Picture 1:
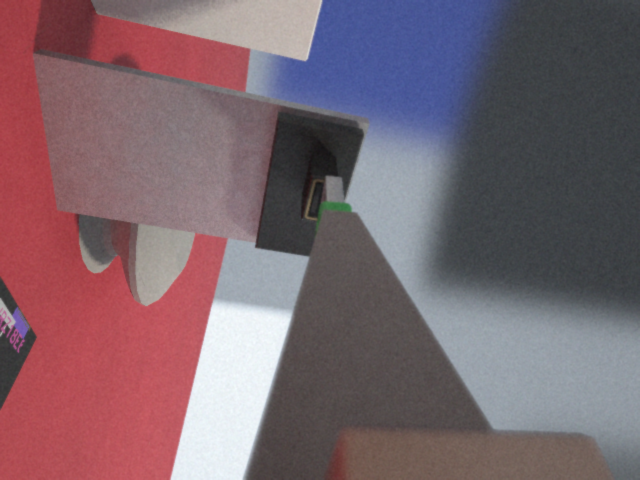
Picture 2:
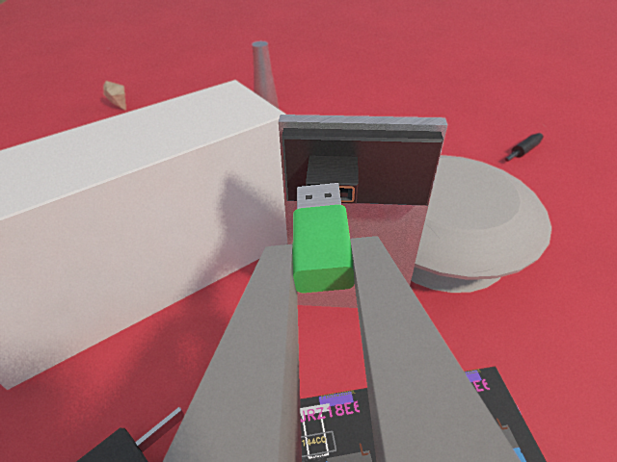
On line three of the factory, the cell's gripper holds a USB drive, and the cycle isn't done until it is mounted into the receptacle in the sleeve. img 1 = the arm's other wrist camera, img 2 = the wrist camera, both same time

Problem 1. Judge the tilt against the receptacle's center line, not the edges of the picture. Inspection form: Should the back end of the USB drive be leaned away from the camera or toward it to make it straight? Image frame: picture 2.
The back end should be leaned 2° away from the camera.
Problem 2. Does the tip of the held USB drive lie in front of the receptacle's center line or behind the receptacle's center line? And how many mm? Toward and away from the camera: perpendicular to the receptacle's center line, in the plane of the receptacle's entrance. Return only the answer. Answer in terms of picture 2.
in front, 2.1 mm
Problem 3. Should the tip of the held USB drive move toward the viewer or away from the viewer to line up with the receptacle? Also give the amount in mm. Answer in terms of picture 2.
away, 2.1 mm
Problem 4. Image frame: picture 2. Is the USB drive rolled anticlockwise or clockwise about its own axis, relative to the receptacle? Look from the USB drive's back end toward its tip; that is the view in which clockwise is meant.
anticlockwise
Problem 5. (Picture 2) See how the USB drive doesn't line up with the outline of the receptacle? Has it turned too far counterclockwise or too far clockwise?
counterclockwise
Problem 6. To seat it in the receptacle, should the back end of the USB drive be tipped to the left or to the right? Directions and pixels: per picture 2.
left
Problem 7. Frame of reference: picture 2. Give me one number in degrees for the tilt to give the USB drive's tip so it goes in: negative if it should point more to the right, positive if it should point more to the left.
-5°
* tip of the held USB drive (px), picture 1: (330, 194)
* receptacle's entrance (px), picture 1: (319, 200)
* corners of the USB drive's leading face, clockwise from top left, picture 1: (325, 175), (341, 177), (335, 211), (319, 210)
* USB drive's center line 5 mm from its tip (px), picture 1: (331, 205)
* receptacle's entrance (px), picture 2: (331, 193)
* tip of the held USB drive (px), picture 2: (318, 190)
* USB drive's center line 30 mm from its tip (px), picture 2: (323, 266)
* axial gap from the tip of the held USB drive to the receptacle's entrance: 1.6 mm
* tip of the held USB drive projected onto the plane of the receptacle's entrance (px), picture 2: (318, 187)
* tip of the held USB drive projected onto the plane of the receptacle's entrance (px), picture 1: (330, 191)
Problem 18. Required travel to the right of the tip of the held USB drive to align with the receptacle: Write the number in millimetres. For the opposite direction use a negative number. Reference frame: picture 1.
-3.3
